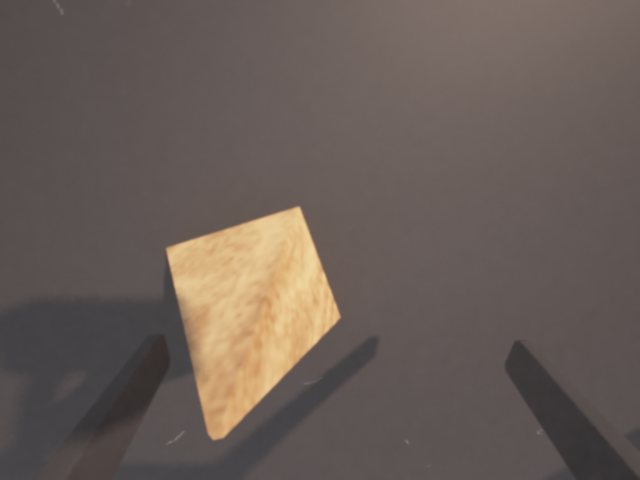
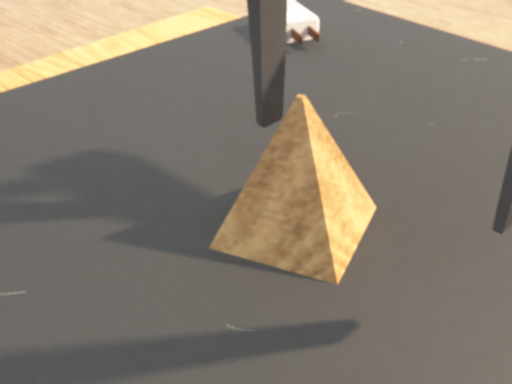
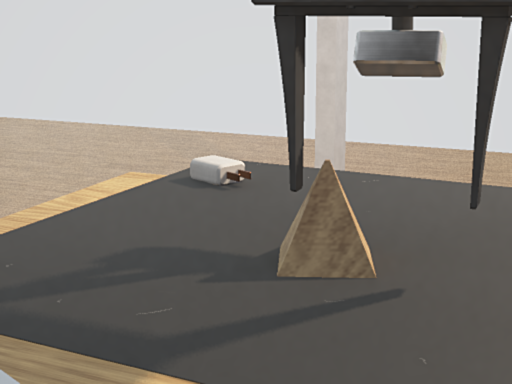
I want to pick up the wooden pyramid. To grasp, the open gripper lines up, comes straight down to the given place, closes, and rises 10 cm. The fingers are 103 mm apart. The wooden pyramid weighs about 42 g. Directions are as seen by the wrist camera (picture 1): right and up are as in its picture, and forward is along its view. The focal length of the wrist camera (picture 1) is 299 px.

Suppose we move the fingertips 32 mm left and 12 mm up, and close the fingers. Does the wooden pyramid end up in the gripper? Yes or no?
No

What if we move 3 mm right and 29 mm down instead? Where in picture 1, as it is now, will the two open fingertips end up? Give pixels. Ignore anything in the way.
[177, 444] and [519, 446]

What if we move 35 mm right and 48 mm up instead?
[285, 185] and [623, 195]

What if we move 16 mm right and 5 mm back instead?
[216, 354] and [576, 359]
